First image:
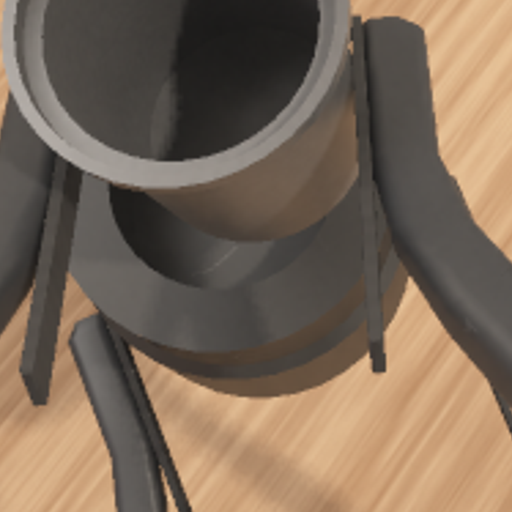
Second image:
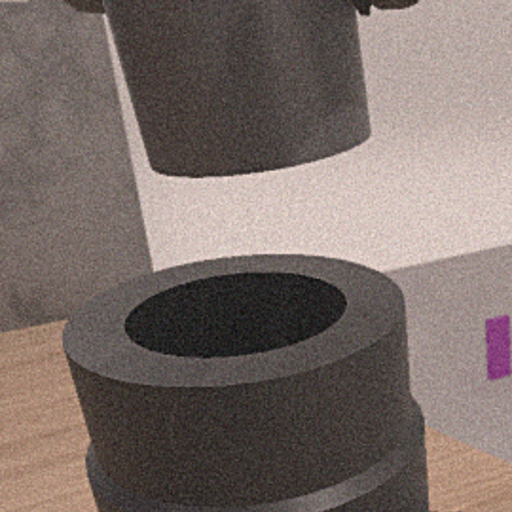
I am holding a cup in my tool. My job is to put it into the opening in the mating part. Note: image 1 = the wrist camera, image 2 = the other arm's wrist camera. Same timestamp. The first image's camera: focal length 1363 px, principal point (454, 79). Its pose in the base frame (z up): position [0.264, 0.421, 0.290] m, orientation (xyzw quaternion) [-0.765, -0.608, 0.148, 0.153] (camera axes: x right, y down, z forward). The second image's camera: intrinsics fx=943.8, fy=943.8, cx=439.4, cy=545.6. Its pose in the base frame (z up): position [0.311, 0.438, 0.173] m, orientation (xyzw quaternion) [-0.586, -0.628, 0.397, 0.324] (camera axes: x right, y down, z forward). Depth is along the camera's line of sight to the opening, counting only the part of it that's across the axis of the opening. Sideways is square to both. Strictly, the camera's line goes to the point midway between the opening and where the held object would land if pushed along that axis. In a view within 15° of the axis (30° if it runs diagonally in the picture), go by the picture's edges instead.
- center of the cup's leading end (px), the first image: (256, 129)
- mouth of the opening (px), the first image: (222, 176)
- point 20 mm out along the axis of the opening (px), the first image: (193, 129)
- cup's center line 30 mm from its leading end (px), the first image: (183, 29)
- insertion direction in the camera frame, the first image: [-0.02, 0.30, 0.95]
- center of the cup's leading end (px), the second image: (261, 147)
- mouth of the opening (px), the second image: (237, 310)
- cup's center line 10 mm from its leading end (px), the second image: (239, 38)
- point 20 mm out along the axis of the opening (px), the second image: (205, 126)
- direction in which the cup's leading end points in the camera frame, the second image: [0.11, 0.82, 0.57]
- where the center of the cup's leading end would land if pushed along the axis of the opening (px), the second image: (285, 313)
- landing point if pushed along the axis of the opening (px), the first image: (274, 172)
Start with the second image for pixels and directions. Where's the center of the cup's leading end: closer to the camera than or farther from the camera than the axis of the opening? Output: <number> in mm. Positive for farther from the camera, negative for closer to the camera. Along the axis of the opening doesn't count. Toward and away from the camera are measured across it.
-3
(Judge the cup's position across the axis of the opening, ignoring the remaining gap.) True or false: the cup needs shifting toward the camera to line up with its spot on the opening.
False
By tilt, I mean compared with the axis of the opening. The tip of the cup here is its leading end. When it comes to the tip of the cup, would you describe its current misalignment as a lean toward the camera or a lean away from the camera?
Toward
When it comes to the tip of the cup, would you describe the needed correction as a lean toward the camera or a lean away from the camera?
Away
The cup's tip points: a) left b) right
b
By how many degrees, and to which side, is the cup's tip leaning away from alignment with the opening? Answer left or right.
4 degrees, right
